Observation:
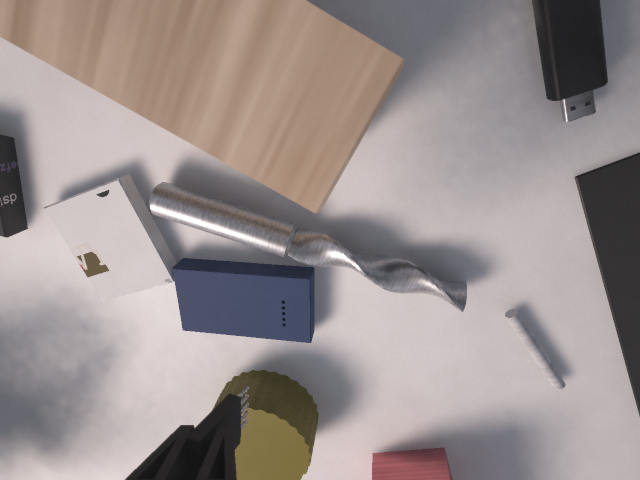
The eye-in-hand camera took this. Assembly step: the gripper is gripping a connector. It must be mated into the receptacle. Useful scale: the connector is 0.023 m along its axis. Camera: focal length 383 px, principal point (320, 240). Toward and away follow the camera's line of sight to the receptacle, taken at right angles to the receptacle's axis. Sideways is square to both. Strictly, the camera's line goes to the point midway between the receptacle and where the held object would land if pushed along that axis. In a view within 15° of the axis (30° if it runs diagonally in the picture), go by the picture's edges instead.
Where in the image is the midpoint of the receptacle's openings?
(283, 313)
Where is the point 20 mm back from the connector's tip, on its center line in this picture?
(202, 455)
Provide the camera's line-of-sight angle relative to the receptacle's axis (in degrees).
37 degrees
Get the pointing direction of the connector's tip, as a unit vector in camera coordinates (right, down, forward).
[0.34, -0.19, 0.92]
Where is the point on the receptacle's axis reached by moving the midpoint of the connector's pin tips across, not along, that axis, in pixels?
(248, 399)
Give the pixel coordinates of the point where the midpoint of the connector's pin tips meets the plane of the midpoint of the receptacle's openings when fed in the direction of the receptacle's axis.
(283, 317)
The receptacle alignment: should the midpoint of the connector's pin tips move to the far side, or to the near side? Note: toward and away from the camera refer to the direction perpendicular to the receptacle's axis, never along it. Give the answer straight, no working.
Near side
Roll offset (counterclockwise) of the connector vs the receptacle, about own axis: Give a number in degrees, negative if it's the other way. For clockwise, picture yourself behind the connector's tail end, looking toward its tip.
0
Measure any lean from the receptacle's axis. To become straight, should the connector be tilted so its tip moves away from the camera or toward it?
It should be tilted so its tip moves toward the camera.
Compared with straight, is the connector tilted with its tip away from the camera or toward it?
It's tilted with its tip away from the camera.
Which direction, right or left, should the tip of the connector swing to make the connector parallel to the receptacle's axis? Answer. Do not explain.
Left
